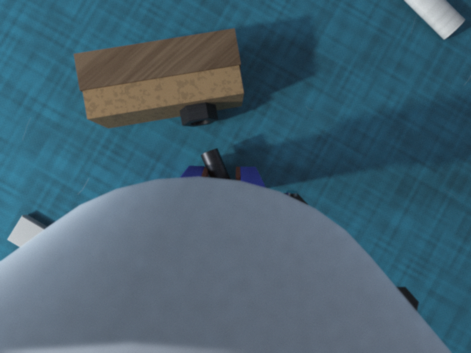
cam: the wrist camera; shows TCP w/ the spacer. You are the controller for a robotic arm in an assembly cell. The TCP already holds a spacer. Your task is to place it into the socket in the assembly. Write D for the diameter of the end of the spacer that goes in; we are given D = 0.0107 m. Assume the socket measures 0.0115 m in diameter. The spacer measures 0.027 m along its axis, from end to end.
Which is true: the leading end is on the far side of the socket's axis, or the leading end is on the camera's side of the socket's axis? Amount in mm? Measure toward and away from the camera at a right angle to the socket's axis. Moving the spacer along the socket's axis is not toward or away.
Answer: Hard to tell from this view: somewhere between 10.0 mm to the camera's side and 3.0 mm to the far side. I'd look again from closer, or from another side.

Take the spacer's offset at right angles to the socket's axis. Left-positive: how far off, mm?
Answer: -2.1 mm

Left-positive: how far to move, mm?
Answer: 2.1 mm

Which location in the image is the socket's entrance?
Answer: (200, 122)

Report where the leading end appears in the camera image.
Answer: (209, 151)

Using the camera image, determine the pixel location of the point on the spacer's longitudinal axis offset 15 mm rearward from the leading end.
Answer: (219, 175)

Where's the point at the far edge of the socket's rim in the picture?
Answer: (200, 124)

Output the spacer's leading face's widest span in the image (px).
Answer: 18 px

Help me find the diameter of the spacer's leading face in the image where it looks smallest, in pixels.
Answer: 2 px

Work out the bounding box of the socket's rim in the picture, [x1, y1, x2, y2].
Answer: [190, 120, 210, 125]

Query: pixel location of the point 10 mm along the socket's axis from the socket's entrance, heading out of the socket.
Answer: (203, 139)

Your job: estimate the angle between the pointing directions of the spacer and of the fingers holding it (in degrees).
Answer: 76°

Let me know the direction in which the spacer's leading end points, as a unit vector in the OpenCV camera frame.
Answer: [-0.39, -0.92, 0.00]

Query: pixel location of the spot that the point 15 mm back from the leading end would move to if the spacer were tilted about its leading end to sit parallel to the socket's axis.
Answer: (213, 177)

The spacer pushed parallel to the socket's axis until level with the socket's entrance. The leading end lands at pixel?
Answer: (203, 122)
